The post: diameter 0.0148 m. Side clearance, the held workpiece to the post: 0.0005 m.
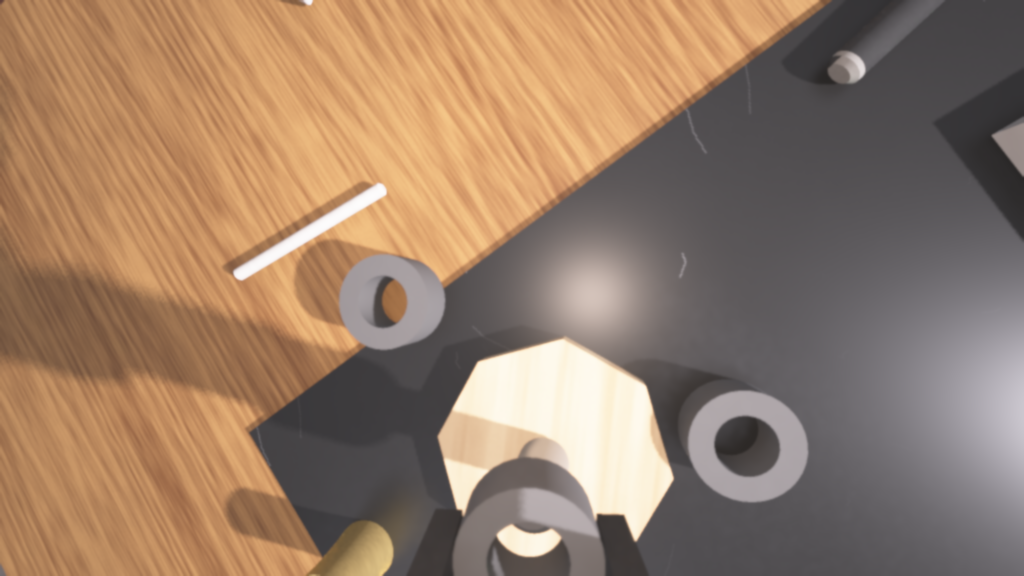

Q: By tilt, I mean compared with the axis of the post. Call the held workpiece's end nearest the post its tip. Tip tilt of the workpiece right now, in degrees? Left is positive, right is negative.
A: +7.7°

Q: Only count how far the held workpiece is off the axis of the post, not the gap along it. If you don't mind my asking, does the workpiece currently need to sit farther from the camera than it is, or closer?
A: closer

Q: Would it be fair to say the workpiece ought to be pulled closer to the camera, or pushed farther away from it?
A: pulled
